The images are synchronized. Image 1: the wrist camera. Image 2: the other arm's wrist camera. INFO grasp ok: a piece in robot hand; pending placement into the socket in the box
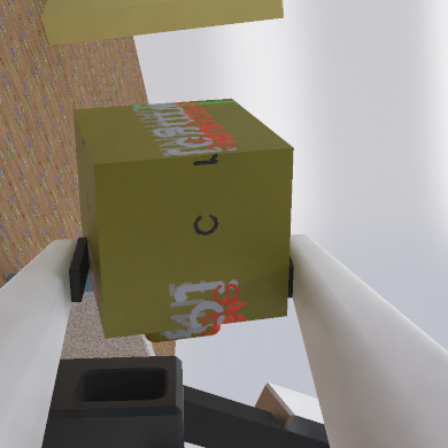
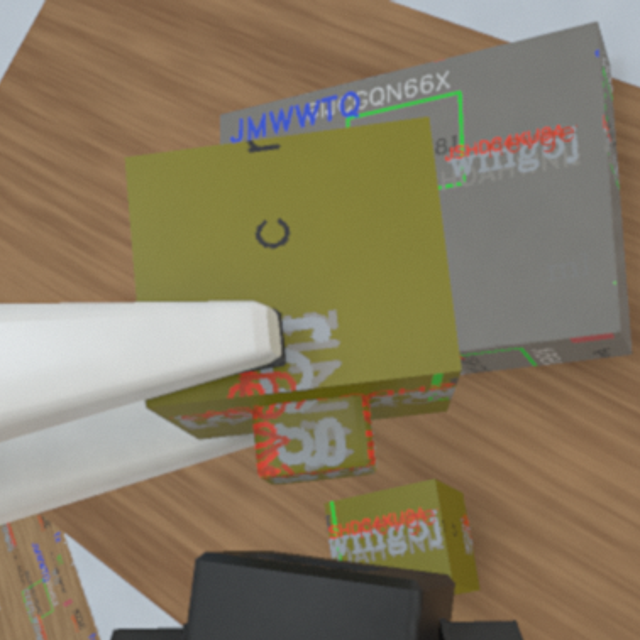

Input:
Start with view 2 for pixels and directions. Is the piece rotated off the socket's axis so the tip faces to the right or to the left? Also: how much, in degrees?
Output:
13 degrees right
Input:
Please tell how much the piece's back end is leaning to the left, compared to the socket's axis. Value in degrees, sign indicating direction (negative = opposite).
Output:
13
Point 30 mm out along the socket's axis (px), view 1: [116, 264]
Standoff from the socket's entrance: 14.6 mm
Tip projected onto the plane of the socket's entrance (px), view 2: [309, 565]
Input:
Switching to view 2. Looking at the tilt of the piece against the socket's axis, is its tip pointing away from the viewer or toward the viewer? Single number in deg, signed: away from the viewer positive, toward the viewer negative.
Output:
-3
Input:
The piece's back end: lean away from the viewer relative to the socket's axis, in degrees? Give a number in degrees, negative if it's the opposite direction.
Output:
3
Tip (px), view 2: [320, 475]
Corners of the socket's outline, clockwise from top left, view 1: [84, 370], [165, 368], [164, 398], [74, 401]
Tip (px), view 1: [177, 321]
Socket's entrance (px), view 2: [314, 561]
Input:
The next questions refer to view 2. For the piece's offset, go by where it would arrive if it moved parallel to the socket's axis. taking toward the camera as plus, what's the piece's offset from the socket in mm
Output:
+14.3 mm
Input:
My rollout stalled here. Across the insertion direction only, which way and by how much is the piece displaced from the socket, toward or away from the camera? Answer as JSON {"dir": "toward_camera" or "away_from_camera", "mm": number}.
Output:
{"dir": "toward_camera", "mm": 14.3}
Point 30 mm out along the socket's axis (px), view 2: [334, 392]
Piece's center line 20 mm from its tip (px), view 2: [307, 355]
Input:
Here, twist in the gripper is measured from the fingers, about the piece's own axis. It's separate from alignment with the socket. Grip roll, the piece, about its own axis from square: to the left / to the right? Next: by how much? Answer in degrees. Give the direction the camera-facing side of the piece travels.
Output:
12 degrees right
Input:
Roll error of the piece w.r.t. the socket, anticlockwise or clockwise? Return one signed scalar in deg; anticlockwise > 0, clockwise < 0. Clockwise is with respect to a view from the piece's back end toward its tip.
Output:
12
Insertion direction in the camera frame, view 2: [-0.12, 0.99, -0.08]
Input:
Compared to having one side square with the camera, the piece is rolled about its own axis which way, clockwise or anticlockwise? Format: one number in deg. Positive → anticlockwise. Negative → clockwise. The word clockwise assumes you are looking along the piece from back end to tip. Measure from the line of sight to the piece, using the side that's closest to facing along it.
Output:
-4
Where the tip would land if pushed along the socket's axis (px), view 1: [179, 377]
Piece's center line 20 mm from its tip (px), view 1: [175, 247]
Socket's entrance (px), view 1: [122, 383]
